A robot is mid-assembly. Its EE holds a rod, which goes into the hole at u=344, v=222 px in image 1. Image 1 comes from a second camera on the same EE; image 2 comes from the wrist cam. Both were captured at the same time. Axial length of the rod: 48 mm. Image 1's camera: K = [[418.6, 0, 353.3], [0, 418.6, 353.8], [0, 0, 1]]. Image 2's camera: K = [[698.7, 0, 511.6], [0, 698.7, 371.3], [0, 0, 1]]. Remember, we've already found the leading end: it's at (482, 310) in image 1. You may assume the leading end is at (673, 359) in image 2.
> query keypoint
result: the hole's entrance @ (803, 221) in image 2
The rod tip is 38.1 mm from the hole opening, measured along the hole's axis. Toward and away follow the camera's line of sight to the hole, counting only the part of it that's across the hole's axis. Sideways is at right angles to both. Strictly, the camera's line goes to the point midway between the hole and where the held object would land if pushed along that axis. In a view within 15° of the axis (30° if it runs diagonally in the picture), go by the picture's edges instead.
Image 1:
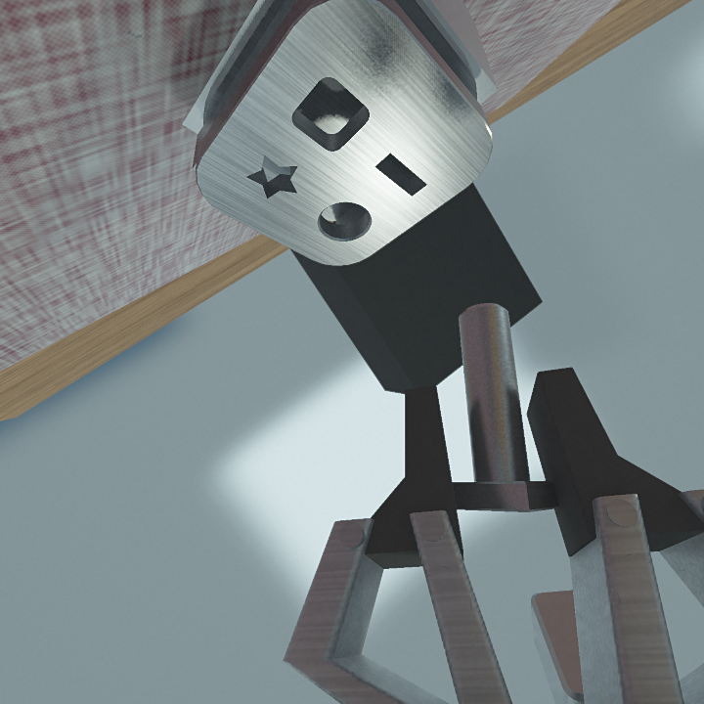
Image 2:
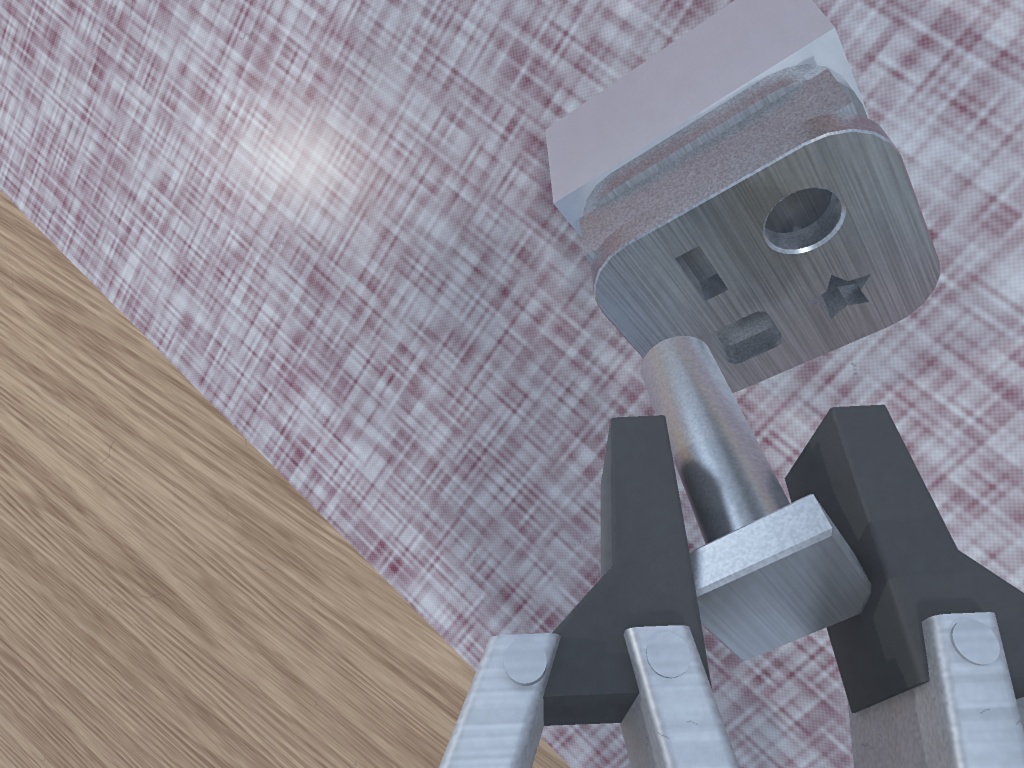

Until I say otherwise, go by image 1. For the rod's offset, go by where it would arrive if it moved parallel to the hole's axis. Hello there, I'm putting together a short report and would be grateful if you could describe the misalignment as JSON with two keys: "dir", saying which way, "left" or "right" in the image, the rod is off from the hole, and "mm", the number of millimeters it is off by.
{"dir": "right", "mm": 34}

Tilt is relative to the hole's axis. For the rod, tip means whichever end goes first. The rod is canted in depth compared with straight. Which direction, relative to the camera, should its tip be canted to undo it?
Away from the camera

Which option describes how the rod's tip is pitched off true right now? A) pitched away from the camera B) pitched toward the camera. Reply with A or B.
B

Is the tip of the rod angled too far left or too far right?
Too far right

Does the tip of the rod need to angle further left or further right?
Further left
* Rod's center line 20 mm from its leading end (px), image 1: (491, 386)
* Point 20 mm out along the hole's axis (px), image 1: (348, 275)
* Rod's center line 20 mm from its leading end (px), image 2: (710, 440)
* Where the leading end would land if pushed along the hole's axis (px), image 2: (640, 227)
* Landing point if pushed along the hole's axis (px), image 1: (457, 201)
